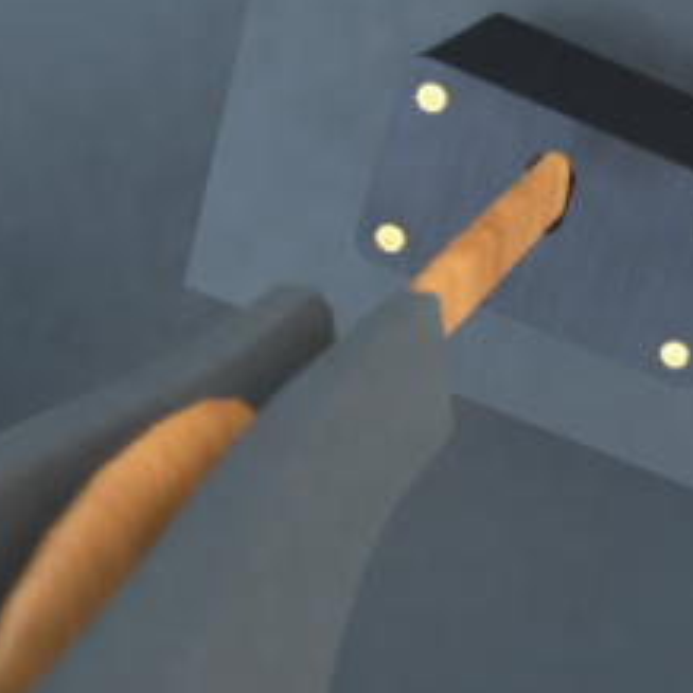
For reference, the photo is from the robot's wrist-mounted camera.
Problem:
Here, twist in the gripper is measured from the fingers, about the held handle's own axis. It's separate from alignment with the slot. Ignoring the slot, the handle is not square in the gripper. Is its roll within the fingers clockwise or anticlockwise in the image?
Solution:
Clockwise
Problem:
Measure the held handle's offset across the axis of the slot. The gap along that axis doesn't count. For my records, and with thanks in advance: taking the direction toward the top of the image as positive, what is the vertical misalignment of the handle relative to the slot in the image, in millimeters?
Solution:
+6 mm
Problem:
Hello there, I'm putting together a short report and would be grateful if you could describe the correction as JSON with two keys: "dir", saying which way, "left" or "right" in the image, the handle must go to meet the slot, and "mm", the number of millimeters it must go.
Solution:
{"dir": "left", "mm": 6}
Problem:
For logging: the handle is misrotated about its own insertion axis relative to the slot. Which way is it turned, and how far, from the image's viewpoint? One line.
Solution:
counterclockwise 11 degrees
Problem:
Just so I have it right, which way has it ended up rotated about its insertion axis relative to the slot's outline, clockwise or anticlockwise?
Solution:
Anticlockwise
